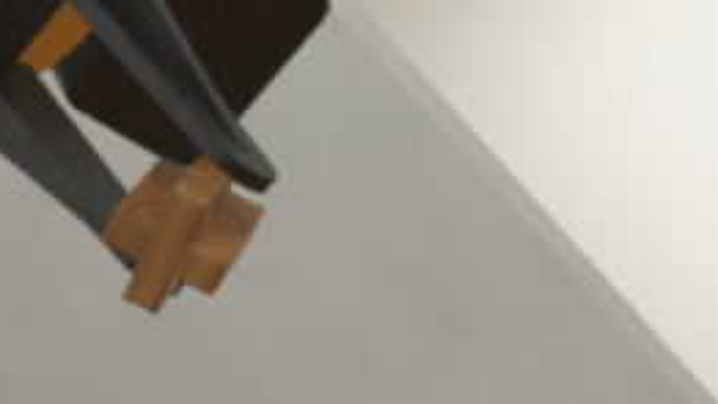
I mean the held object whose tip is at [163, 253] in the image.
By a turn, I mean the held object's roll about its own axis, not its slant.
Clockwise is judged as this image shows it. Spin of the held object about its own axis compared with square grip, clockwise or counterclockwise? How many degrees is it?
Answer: 15° counterclockwise
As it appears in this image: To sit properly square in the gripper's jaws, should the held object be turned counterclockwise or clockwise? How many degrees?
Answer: 15° clockwise
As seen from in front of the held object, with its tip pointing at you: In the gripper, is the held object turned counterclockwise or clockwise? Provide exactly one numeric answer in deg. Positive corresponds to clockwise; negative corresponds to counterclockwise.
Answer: -15
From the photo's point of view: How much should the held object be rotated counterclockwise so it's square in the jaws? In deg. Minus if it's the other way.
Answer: -15
